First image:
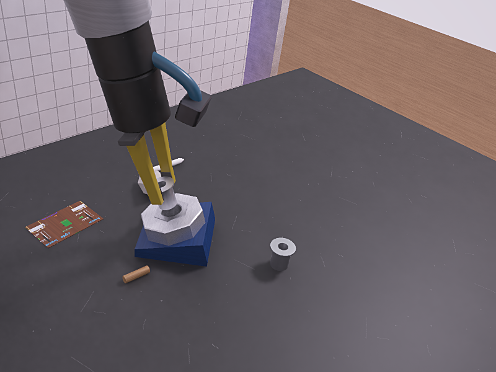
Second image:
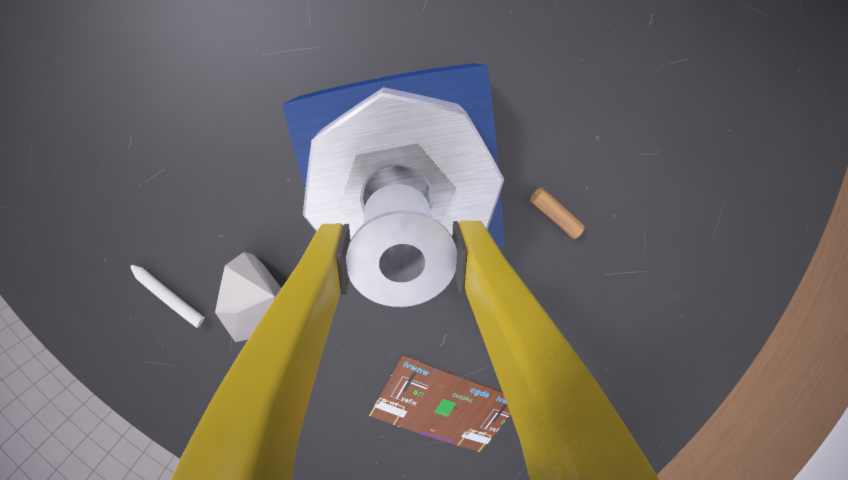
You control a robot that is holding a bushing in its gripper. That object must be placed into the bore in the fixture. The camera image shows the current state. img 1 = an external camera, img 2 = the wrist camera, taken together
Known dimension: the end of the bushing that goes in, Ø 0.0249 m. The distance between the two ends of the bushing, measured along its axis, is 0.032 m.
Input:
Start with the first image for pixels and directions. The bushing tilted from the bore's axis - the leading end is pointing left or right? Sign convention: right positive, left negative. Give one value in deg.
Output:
3
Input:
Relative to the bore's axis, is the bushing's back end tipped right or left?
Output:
Left
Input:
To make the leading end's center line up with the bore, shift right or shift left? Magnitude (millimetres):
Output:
2.0 mm right
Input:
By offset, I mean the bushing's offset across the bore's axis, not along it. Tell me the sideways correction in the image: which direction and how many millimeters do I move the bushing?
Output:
Right, 2.0 mm
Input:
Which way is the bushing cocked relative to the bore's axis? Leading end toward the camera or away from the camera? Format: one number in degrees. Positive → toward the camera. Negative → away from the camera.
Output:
-1
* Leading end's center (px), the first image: x=167, y=203
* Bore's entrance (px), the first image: x=171, y=209
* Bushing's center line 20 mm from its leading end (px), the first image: x=163, y=192
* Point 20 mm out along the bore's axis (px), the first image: x=167, y=197
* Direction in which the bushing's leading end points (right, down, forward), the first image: [0.18, 0.78, 0.60]
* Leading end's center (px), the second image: x=397, y=215
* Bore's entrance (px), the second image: x=396, y=199
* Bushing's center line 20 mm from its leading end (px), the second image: x=399, y=242
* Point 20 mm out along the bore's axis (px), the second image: x=396, y=221
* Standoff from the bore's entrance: 10.0 mm
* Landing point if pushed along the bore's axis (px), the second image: x=397, y=204
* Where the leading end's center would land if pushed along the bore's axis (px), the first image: x=169, y=209
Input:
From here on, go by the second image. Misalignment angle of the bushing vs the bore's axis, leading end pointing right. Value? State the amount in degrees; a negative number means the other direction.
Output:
-3
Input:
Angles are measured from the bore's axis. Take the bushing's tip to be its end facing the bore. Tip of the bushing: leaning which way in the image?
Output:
Left
